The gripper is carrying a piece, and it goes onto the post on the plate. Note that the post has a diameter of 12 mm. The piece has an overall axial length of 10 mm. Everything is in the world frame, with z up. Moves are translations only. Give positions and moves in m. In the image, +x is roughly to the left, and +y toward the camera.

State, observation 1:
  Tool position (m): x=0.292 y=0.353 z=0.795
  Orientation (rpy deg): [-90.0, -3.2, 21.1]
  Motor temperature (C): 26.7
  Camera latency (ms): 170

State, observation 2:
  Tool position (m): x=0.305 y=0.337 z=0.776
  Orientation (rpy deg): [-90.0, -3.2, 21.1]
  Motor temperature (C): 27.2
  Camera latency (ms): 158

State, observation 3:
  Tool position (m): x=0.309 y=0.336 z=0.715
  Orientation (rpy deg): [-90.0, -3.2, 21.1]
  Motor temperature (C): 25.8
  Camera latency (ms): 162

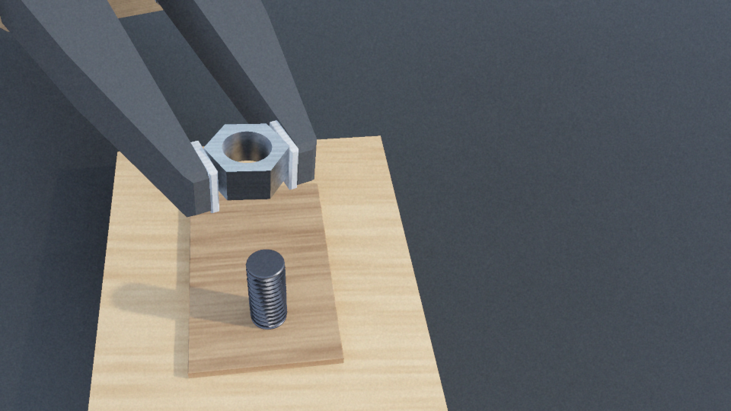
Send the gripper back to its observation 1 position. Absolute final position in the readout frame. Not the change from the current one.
x=0.292 y=0.353 z=0.795

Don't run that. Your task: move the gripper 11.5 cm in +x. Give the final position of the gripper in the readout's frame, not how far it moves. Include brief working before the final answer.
Now at x=0.309 y=0.336 z=0.715
Move by x=0.115 y=0.000 z=0.000
x: 0.309 + 0.115 = 0.424
y: 0.336 + 0.000 = 0.336
z: 0.715 + 0.000 = 0.715
Final answer: x=0.424 y=0.336 z=0.715
